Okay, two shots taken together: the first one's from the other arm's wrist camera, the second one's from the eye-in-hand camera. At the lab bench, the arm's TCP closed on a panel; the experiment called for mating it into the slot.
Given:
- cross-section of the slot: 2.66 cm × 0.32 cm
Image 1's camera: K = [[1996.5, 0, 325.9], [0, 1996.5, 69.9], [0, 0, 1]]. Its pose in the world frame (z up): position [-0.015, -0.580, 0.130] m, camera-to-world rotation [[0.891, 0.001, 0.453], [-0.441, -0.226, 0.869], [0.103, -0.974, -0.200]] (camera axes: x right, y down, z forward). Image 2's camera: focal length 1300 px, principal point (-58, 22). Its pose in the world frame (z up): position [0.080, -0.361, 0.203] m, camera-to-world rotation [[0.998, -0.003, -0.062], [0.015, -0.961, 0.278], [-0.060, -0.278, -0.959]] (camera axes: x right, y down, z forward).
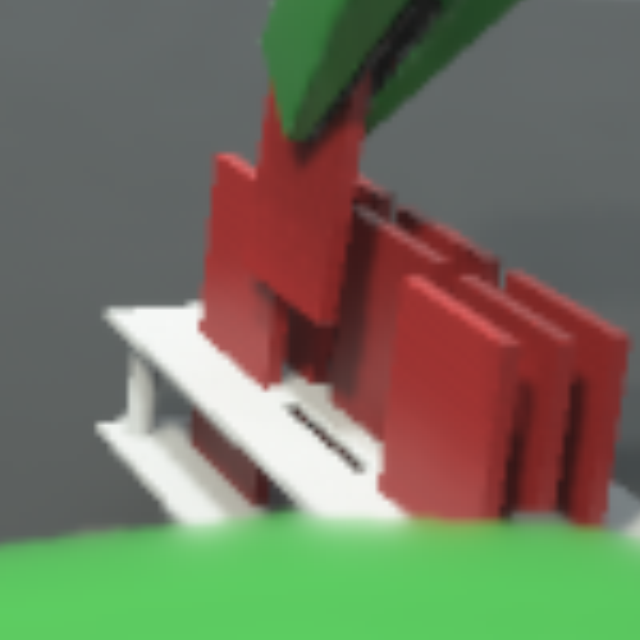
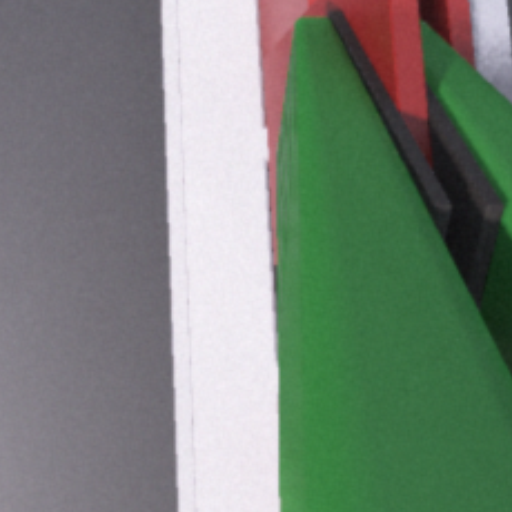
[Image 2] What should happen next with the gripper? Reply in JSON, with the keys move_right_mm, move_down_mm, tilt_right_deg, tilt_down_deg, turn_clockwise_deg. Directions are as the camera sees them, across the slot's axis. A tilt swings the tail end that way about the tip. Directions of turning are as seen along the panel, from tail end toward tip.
{"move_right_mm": 3.4, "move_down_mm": 10.2, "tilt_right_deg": -3, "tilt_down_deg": 0, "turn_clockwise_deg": 0}

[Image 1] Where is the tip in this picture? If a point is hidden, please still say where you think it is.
(286, 295)

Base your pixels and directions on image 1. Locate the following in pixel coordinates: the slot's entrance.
(326, 432)

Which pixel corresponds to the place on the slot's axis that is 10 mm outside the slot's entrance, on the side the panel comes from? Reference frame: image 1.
(333, 367)

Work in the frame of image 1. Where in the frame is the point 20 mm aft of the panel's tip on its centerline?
(306, 163)

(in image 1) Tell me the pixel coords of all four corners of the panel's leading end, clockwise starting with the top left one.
(242, 267), (258, 267), (334, 325), (317, 325)

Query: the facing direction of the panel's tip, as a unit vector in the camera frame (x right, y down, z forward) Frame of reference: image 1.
[-0.14, 0.97, 0.18]

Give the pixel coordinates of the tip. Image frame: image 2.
(278, 160)

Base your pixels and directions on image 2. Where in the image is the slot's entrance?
(284, 257)

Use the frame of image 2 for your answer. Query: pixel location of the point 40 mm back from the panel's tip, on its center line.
(376, 87)

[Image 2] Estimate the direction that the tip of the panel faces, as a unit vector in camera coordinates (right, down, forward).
[0.01, 0.28, 0.96]

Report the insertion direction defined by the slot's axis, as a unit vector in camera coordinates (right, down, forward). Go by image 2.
[0.06, 0.28, 0.96]

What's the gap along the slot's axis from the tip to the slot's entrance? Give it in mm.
17.6 mm

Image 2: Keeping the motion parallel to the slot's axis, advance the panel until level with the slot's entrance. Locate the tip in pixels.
(254, 182)

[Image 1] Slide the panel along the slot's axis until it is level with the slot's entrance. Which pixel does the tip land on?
(275, 408)
